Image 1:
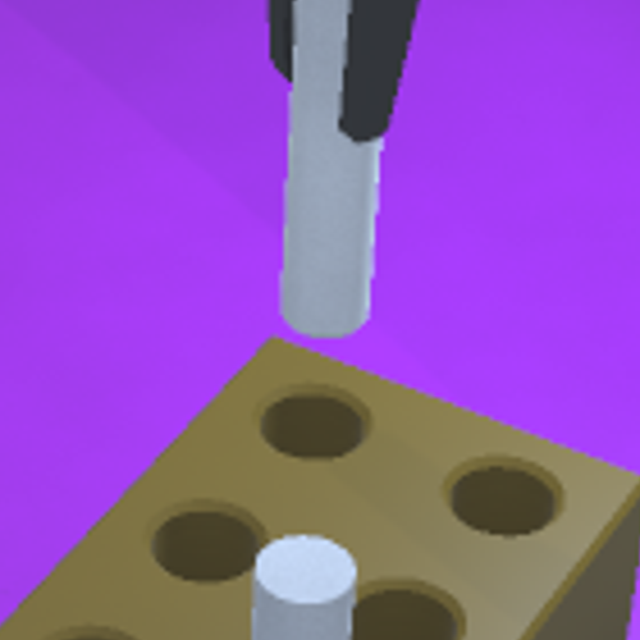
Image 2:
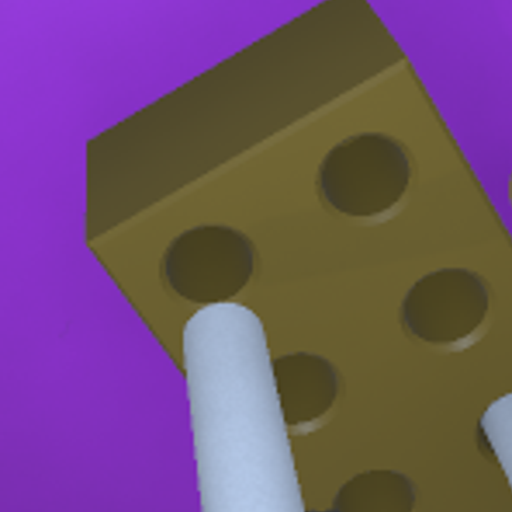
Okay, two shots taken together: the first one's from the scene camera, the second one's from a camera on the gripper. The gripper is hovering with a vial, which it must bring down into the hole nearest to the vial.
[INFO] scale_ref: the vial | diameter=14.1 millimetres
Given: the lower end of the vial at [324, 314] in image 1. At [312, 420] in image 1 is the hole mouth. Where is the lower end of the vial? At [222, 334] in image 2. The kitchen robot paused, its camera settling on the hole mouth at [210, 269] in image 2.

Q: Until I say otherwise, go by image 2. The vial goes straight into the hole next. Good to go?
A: Yes. It's lined up and straight, so push it straight in.
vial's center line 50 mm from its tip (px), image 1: [340, 49]
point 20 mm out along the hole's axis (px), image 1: [319, 324]
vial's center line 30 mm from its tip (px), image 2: [244, 460]
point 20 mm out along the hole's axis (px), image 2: [222, 333]
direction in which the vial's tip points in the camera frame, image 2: [-0.06, -0.31, 0.95]
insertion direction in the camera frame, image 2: [-0.07, -0.31, 0.95]
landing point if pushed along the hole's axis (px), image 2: [209, 265]
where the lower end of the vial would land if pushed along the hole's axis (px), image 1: [316, 418]
